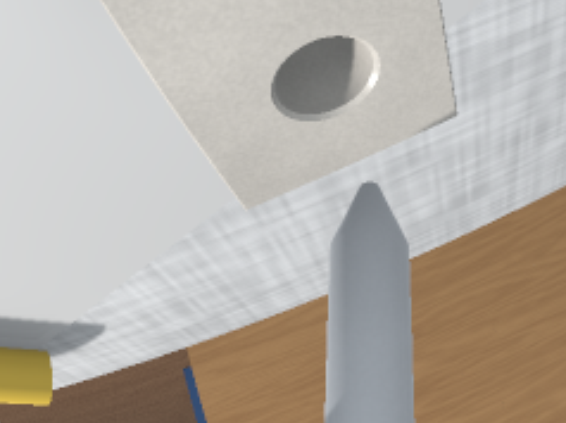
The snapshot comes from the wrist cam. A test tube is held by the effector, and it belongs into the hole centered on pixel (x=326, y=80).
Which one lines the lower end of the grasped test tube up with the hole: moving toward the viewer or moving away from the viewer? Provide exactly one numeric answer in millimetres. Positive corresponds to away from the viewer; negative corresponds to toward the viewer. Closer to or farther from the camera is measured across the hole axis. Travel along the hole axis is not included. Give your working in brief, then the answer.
Tip at (369, 186), hole at (326, 80)
Gap along the axis ≈ 0.7 mm
Pushed straight in, it lands at (367, 183)
Its miss has a component of 109.4 px away from the viewer
Scale that way ≈ 3.93 px/mm
Offset = 109.4 / 3.93 = 27.8 mm
So: -27.8
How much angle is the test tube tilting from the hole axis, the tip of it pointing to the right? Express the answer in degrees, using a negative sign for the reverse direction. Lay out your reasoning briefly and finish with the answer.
Tip at (369, 186)
30 mm back along its center line: (369, 358)
If it were straight, that would be at (444, 339)
The difference has a component of 75.8 px to the left
At about 6.81 px/mm, that's 75.8 / 6.81 = 11.1 mm
Its rear end leans asin(11.1 / 30) = 22° that way, so its tip points to the right
So: +22
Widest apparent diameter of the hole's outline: 104 px
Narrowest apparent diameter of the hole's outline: 71 px
